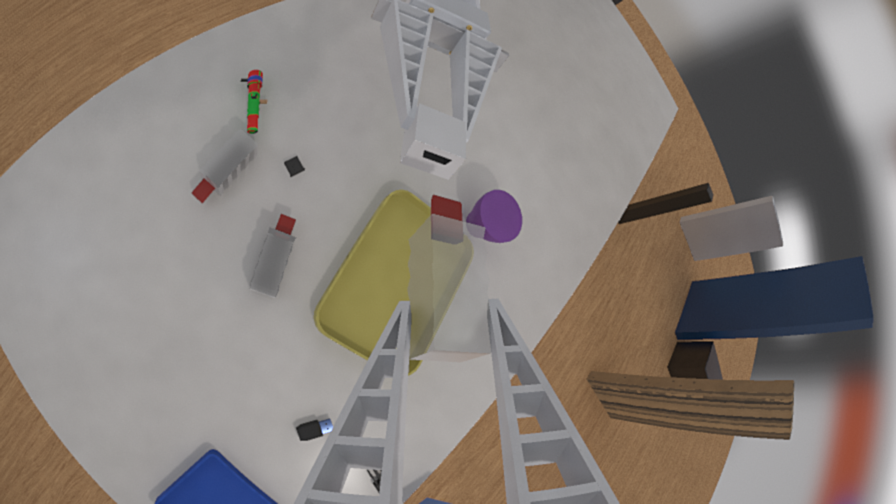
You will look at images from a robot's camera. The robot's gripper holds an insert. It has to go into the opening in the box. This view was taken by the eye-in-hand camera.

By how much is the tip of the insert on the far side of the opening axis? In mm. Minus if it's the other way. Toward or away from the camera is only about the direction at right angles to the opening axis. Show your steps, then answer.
Leading end at (445, 200), opening at (436, 158)
Gap along the axis ≈ 25.8 mm
Pushed straight in, it lands at (446, 161)
Its miss has a component of 3.1 px away from the camera
Scale that way ≈ 1.29 px/mm
Offset = 3.1 / 1.29 = 2.4 mm
Answer: 2.4

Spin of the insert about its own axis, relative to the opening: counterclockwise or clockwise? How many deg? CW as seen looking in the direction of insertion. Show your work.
Across its leading end, its midline runs from (431, 197) to (458, 204)
Matched to the opening, that would run from (431, 197) to (458, 204)
So it's rolled about 0°
Answer: 0°

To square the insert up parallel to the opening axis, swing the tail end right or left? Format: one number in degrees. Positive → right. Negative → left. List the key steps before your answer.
Leading end at (445, 200)
50 mm back along its center line: (447, 300)
If it were straight, that would be at (442, 298)
The difference has a component of 5.3 px right
At about 2.39 px/mm, that's 5.3 / 2.39 = 2.2 mm
Its tail end leans asin(2.2 / 50) = 3° that way, so its leading end points left
Answer: -3

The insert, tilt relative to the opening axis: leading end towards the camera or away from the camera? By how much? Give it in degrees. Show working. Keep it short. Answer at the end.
Leading end at (445, 200)
50 mm back along its center line: (447, 300)
If it were straight, that would be at (442, 298)
The difference has a component of 1.4 px away from the camera
At about 0.84 px/mm, that's 1.4 / 0.84 = 1.7 mm
Its tail end leans asin(1.7 / 50) = 2° that way, so its leading end points towards the camera
Answer: Towards, 2°

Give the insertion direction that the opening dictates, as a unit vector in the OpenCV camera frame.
[0.02, -0.88, 0.47]

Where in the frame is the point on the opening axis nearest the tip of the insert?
(434, 197)

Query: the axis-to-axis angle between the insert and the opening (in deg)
3°
